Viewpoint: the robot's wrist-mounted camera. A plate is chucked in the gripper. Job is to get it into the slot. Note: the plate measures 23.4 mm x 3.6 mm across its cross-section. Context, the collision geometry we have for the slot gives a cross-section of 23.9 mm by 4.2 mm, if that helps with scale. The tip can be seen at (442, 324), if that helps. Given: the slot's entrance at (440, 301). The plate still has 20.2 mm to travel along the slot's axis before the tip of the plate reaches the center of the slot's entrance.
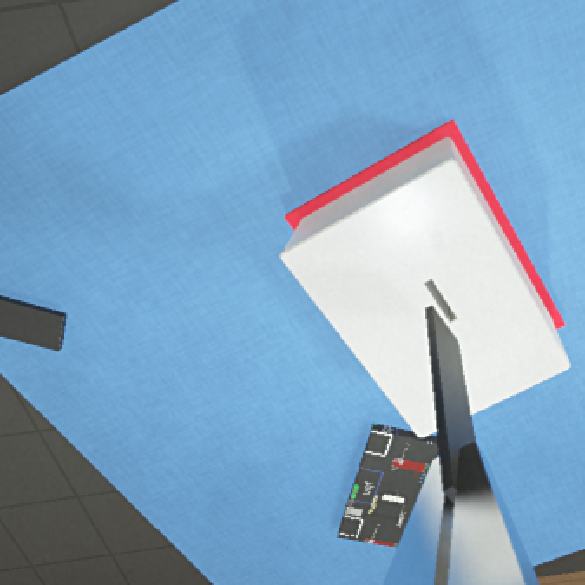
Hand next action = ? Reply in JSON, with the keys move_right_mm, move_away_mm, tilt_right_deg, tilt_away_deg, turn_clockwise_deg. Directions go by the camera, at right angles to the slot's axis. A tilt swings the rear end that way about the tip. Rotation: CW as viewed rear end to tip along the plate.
{"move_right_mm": 0.0, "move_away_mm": 0.1, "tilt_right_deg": -3, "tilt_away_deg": -7, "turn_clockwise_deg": 0}
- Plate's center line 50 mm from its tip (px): (454, 415)
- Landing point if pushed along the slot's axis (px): (440, 301)
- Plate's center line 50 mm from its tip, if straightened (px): (446, 401)
